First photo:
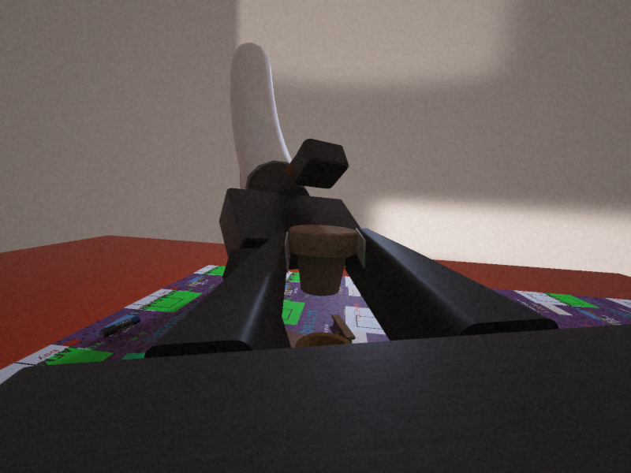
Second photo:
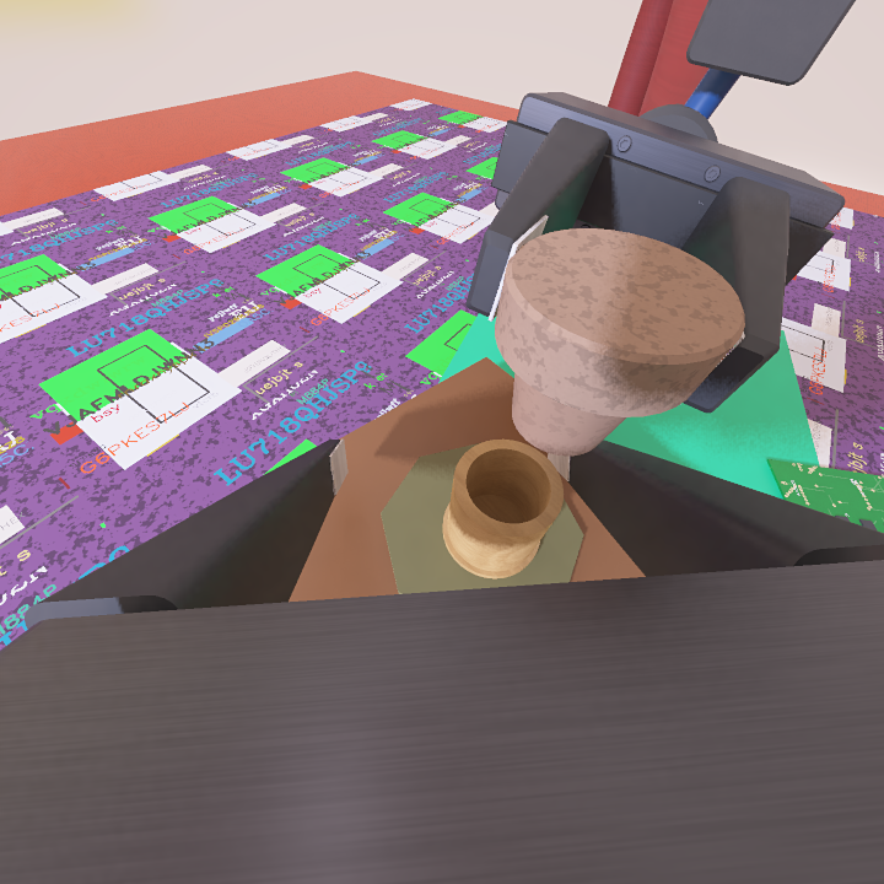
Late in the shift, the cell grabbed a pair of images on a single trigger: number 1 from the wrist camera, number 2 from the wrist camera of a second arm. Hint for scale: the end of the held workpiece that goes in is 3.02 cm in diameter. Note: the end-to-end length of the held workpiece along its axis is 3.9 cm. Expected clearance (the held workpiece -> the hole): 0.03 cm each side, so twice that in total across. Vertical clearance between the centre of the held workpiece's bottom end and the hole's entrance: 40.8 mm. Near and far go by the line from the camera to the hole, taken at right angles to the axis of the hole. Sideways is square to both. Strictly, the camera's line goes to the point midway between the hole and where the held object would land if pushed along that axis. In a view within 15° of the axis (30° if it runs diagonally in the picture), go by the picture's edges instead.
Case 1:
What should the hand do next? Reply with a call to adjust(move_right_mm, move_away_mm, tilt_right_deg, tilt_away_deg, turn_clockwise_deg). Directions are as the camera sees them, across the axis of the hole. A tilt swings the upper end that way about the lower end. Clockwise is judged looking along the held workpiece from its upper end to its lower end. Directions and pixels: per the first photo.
adjust(5.7, 0.5, 0, 0, 0)

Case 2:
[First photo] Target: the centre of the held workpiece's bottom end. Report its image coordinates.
(319, 288)

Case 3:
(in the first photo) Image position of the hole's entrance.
(324, 347)

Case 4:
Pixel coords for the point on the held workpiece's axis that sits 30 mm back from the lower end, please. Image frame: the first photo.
(322, 243)

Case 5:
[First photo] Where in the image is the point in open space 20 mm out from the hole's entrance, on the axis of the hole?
(326, 319)

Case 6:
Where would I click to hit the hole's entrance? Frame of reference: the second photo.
(508, 483)

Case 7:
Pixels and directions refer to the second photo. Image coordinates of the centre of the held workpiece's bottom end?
(557, 417)

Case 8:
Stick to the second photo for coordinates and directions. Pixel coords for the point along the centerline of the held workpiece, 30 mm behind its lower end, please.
(602, 322)

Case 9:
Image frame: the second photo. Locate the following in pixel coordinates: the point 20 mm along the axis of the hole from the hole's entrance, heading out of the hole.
(520, 452)

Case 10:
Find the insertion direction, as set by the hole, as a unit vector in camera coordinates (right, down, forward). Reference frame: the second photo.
[-0.04, 0.58, 0.81]

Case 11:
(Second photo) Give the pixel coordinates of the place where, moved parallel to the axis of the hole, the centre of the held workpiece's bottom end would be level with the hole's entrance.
(523, 490)

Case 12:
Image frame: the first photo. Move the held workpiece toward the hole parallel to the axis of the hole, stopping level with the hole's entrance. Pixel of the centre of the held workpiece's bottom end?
(316, 347)
